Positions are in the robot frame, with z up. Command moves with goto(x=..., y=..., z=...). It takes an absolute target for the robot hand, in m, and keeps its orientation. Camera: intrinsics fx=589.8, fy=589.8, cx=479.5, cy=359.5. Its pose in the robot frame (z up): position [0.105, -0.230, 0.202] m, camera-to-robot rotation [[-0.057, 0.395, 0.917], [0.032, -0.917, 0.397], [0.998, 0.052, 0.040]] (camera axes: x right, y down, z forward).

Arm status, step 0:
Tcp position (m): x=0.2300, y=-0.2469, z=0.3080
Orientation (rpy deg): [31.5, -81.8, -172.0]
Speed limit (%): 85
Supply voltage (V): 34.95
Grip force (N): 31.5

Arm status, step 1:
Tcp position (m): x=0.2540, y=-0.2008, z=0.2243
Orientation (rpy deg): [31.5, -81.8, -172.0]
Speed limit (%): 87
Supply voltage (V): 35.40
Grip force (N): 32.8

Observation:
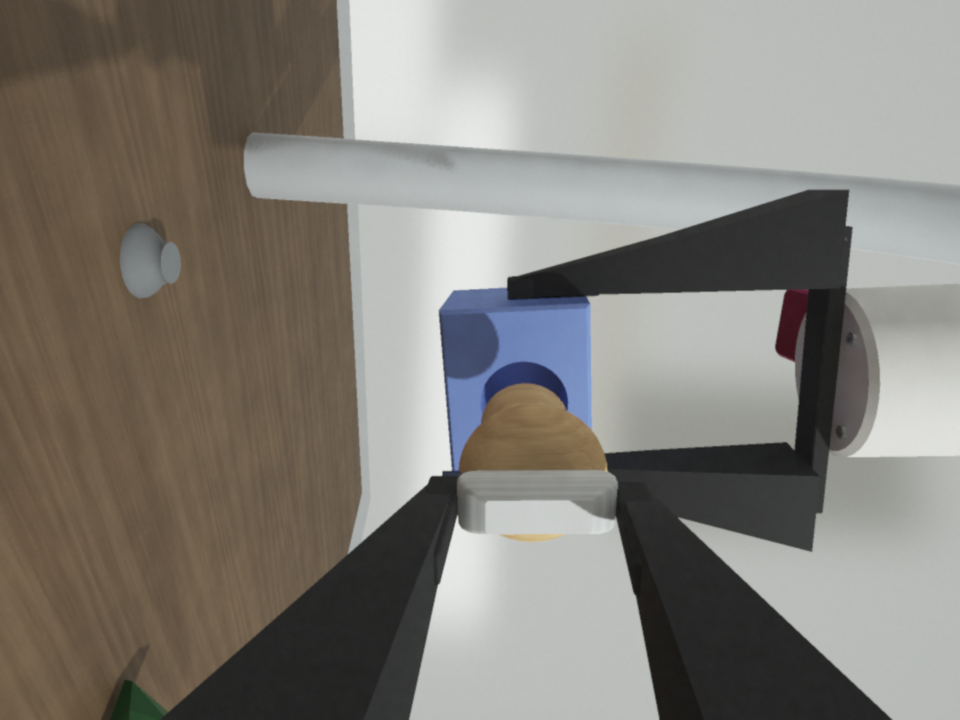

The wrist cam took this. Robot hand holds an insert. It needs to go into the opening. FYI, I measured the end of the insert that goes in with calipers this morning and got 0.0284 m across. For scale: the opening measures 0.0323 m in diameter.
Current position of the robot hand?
x=0.2540, y=-0.2008, z=0.2243
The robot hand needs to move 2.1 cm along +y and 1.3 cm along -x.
goto(x=0.2410, y=-0.1798, z=0.2243)
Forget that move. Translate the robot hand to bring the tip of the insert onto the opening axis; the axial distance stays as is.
goto(x=0.2557, y=-0.2029, z=0.2243)
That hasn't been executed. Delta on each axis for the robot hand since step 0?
x=0.0240, y=0.0461, z=-0.0837
